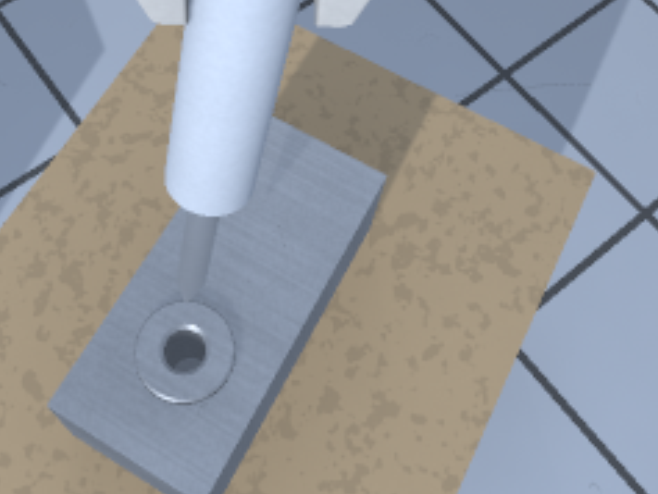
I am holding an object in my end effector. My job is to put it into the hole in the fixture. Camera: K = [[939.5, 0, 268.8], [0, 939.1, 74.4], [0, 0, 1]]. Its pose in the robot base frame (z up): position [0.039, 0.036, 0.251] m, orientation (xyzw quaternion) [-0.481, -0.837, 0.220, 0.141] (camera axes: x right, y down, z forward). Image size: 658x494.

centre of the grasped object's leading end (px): (186, 301)
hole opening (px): (184, 349)
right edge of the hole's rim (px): (205, 344)
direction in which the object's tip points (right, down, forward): [-0.16, 0.69, 0.70]
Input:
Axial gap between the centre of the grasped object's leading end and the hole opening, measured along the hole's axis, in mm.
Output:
Hard to tell when looking along the axis: probably 0 to 16 mm. A side view would help.
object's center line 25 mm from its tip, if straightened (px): (175, 238)
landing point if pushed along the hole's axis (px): (190, 325)
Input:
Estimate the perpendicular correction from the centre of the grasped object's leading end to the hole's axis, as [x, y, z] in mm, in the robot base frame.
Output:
[3.6, 1.2, 0.0]
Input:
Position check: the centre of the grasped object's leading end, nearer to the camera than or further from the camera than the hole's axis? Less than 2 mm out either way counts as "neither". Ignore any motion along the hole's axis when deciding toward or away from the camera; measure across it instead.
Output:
further
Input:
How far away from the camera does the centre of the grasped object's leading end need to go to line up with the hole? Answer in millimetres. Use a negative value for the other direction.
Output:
-3
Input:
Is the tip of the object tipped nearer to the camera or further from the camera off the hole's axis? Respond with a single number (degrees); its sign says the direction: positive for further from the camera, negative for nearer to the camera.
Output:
-12
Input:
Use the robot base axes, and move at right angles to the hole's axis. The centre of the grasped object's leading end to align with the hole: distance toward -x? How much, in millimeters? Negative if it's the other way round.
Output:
-4
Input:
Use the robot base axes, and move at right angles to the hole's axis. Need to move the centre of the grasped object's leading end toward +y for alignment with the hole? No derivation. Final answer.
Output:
yes
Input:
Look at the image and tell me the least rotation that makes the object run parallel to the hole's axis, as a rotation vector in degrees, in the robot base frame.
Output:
[0, 16, 0]
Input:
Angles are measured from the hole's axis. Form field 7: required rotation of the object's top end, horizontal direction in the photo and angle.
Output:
Left, 11°
